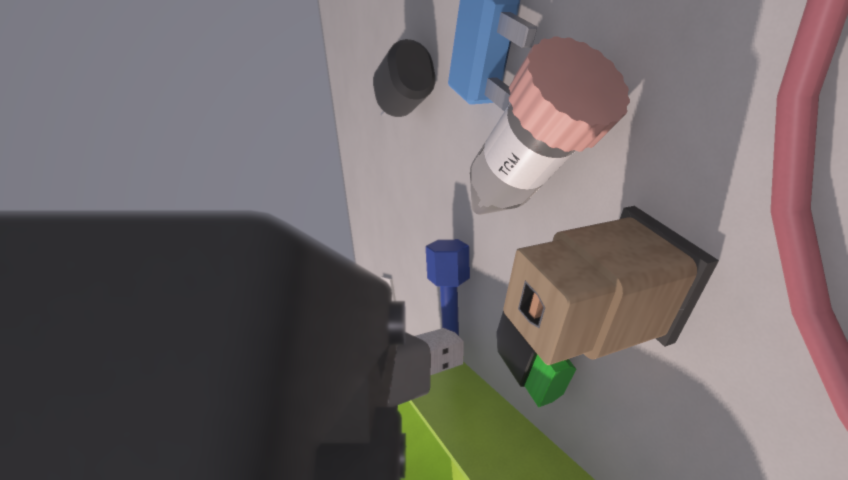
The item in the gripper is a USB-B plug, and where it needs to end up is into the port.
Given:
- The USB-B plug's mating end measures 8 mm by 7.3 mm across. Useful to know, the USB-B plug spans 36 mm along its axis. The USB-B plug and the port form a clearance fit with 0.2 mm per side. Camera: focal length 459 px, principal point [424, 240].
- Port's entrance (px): [531, 306]
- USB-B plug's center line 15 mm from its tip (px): [402, 363]
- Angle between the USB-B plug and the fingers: 52 deg
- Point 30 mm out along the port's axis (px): [415, 337]
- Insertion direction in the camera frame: [0.92, -0.17, 0.36]
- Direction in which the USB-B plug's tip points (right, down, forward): [0.79, -0.09, 0.61]
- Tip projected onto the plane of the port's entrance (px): [517, 329]
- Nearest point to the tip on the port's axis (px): [464, 324]
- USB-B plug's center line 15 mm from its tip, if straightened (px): [395, 364]
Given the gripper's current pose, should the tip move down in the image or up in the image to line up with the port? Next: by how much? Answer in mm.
Up, 4.4 mm
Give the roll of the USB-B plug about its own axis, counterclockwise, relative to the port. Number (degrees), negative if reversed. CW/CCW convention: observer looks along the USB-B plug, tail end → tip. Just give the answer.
24
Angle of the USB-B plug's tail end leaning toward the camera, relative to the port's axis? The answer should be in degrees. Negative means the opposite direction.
16
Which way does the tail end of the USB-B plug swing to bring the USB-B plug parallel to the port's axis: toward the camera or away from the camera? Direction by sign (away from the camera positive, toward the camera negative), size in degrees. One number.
16
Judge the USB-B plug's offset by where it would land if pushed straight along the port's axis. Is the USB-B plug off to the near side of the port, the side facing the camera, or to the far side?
far
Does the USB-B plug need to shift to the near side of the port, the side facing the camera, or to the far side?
near
